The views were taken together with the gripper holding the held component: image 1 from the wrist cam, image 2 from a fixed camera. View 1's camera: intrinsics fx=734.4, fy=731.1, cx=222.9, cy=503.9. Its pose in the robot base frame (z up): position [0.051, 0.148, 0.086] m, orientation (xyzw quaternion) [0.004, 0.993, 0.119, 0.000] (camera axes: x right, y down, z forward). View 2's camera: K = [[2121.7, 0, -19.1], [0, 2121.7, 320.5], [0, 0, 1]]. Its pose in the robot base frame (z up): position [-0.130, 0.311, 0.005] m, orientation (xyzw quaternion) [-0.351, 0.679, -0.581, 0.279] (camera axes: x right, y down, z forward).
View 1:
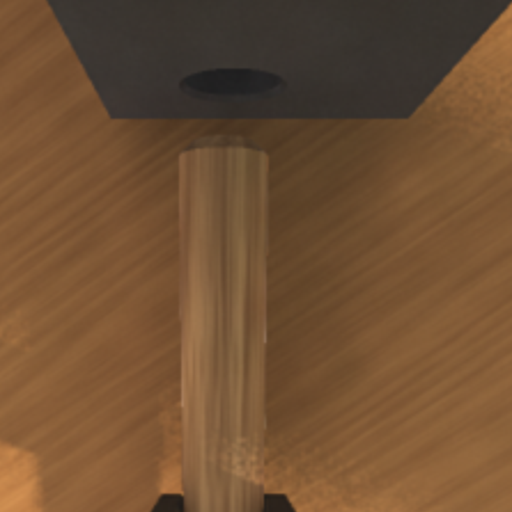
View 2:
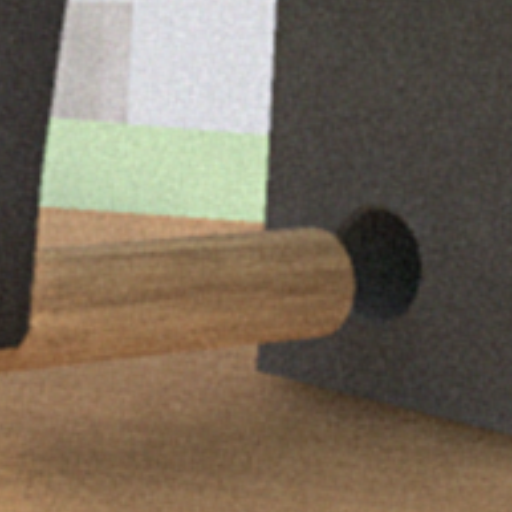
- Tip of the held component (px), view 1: (223, 143)
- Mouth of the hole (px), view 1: (232, 86)
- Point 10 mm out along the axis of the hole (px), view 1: (232, 161)
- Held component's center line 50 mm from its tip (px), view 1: (223, 471)
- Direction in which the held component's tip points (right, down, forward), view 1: [0.00, -0.97, -0.24]
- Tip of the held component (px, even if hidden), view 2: (325, 281)
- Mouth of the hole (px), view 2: (374, 266)
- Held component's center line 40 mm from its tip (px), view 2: (72, 305)
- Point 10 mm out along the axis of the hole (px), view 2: (317, 271)
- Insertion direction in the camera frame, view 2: [0.81, -0.08, 0.59]
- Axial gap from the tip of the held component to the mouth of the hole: 7.2 mm
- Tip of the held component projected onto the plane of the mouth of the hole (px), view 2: (366, 277)
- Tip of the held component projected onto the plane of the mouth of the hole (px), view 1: (223, 90)
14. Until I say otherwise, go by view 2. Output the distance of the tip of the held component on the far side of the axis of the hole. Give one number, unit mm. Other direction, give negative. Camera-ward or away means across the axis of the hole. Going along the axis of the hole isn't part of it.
1.7
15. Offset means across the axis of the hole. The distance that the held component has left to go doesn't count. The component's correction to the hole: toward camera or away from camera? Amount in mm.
Toward camera, 1.7 mm.
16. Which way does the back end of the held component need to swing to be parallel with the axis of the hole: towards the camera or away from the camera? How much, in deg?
0 degrees
